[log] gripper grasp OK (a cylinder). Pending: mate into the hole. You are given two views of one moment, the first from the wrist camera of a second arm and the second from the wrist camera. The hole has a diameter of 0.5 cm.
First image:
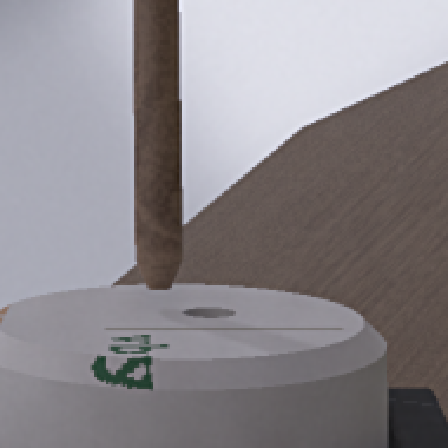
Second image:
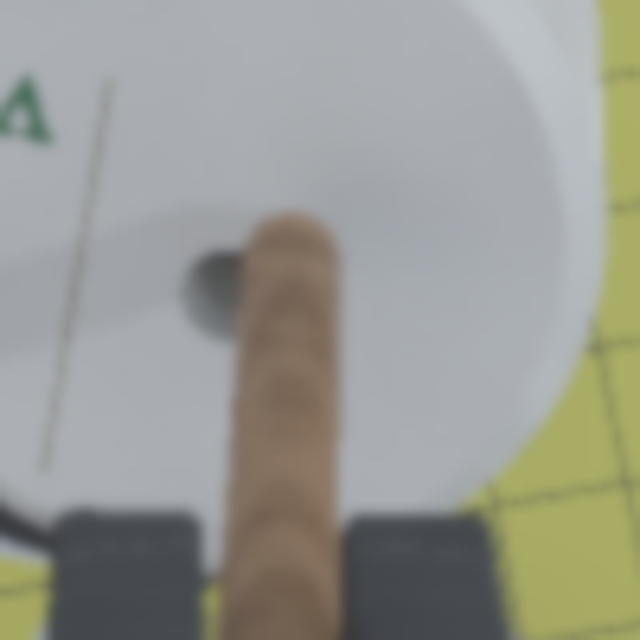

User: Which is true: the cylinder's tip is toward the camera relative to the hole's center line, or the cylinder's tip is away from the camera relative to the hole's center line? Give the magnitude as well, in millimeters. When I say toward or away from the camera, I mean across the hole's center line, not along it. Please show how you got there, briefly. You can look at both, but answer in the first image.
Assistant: The first image: tip at (159, 288), hole at (209, 312)
The second image: tip at (292, 233), hole at (231, 296)
Let g be the gap along the axis, d the offset away from the first image's camera, and s the offset to the right in the first image
s ≈ -4.8 mm
In the first image it looks 2.2 mm out along the axis: 0.98 g + 0.19 d = 2.2
In the second image it looks 2.2 mm across the axis (right is positive): 1.0 d - 0.01 s = 2.2
Solving: g = 1.8 mm, d = 2.2 mm
So: Away, 2.2 mm
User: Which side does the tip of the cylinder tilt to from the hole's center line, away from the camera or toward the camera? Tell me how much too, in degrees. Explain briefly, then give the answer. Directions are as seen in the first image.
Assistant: If it were straight, the cylinder would be seen about 80° from end-on
It's seen about 83° from end-on
Its tail end leans 83 - 80 = 3° away from the camera, so its tip points toward the camera
So: Toward, 3°
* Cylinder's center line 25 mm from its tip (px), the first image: (156, 31)
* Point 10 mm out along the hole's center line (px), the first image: (209, 206)
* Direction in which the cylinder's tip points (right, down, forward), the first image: [0.01, 0.99, -0.12]
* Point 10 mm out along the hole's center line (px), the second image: (211, 389)
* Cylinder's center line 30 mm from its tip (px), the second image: (280, 549)
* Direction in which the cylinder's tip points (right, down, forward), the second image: [0.06, -0.19, 0.98]
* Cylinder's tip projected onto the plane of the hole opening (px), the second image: (295, 217)
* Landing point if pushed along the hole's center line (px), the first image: (159, 307)
